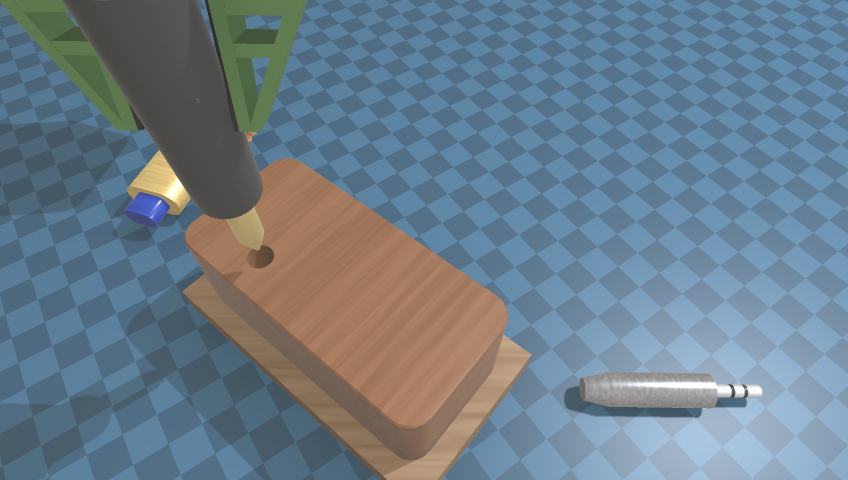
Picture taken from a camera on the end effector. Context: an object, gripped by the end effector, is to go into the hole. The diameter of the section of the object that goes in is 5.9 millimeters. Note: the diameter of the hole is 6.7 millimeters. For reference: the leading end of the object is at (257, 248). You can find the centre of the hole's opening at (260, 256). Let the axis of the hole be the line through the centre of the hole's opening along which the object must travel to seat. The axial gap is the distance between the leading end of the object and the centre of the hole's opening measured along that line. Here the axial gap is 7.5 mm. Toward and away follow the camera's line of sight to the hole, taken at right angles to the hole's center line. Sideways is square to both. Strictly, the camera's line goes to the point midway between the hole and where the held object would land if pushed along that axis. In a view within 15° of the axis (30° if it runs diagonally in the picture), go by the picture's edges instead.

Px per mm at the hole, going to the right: 4.2
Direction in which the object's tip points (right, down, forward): [-0.10, 0.39, 0.92]
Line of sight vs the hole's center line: 37°
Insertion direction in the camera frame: [-0.01, 0.57, 0.82]
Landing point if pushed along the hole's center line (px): (265, 266)
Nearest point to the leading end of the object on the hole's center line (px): (252, 239)
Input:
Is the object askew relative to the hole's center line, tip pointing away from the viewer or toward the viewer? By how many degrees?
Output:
Away, 13°
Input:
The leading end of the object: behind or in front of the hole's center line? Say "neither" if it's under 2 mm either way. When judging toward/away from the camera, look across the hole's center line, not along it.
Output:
In front
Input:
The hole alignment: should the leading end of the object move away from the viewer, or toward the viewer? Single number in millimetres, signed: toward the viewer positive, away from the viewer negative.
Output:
-3.1
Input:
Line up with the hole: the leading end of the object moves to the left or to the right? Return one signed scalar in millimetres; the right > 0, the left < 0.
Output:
-0.2
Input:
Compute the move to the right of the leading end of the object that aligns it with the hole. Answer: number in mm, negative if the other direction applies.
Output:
-0.2
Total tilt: 13°
